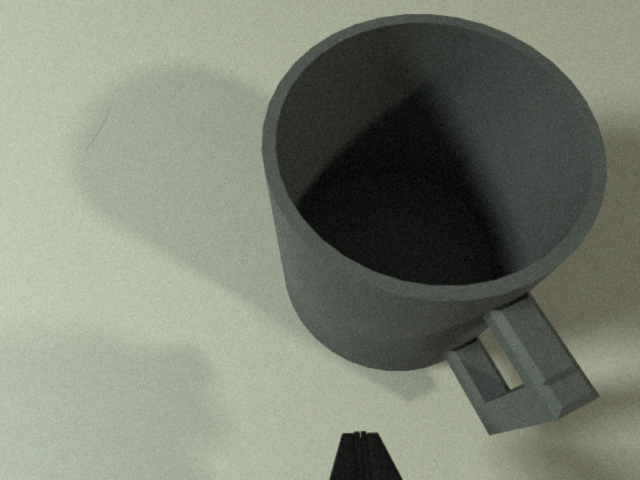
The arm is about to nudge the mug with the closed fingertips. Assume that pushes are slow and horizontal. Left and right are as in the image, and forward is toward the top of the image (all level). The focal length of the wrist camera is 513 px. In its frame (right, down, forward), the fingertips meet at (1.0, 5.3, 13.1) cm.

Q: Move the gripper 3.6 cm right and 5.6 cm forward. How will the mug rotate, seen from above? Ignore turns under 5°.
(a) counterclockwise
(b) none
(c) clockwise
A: a

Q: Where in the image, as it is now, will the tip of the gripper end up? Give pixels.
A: (472, 247)

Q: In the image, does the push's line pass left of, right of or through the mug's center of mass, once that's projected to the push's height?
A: Right of it

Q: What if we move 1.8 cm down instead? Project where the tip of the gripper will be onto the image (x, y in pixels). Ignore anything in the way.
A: (355, 450)

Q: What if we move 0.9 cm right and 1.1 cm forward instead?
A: (393, 402)

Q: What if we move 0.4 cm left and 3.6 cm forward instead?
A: (342, 309)

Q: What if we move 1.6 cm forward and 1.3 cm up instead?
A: (361, 376)

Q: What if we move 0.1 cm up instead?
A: (360, 447)

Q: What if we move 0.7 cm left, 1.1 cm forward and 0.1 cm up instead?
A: (332, 401)
